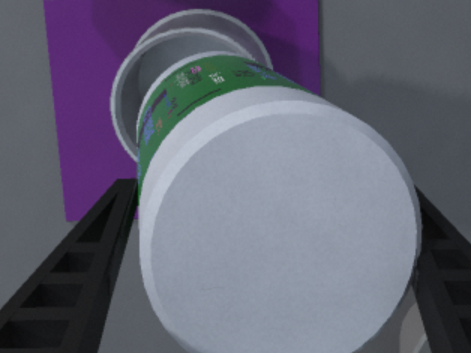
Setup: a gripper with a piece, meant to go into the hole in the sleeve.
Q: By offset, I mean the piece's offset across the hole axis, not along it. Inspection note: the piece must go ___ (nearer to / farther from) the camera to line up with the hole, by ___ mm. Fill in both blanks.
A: Farther from, 4 mm
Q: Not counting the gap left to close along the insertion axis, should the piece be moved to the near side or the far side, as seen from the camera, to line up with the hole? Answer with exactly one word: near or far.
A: far
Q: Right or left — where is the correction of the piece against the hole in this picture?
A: Left
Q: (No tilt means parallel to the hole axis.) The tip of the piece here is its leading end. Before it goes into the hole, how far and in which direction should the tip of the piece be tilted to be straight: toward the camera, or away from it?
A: 8° toward the camera
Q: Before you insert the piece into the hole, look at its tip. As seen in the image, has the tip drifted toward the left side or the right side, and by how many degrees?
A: The left side, 9 degrees
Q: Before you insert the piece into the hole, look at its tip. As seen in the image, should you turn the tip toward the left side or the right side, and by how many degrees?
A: The right side, 9 degrees
